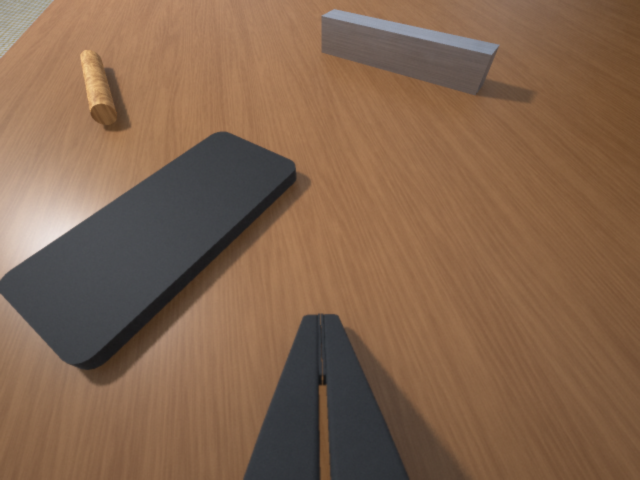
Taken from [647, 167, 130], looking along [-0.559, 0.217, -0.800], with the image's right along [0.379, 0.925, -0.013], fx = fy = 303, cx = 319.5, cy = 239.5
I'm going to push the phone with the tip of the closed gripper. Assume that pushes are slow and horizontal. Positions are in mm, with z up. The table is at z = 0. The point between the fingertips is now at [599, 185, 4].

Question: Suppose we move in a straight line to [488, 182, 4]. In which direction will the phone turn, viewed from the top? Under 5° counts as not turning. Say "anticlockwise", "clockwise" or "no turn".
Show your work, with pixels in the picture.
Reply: The push goes from [320, 317] to [250, 167].
In the picture, it goes mostly up.
The center of mass is at [171, 220].
The push's line passes right of the center of mass.
Pushing up, right of the center of mass, turns it counterclockwise.
Answer: anticlockwise

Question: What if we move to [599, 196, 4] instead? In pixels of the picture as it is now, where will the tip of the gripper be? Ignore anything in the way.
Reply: [344, 310]

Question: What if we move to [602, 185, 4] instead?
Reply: [323, 323]

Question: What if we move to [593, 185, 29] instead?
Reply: [314, 278]

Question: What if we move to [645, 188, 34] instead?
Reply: [393, 418]
